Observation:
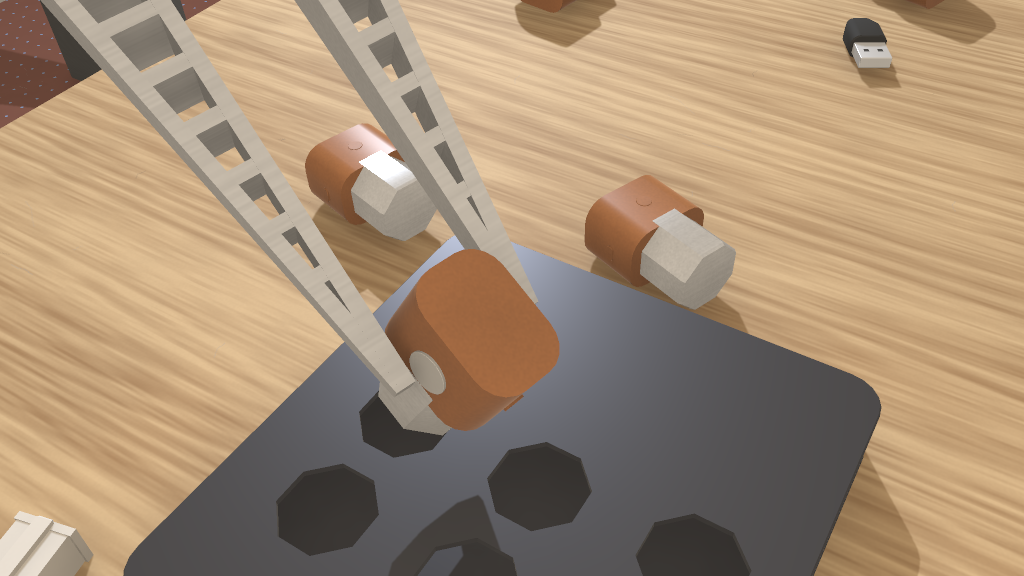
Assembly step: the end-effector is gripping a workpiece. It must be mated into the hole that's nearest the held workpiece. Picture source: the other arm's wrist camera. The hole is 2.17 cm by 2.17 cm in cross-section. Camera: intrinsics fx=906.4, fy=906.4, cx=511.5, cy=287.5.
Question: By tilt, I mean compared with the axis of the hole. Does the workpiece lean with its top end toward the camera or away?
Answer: toward
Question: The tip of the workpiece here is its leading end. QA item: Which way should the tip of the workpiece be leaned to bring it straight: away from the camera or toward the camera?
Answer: The tip should be leaned 23° toward the camera.
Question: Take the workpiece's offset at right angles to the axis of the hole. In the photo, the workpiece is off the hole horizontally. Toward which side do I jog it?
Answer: The left side
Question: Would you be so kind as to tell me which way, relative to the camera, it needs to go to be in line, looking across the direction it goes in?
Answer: Away from the camera
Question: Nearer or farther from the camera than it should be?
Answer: nearer
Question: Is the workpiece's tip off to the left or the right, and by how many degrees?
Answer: The left, 21°
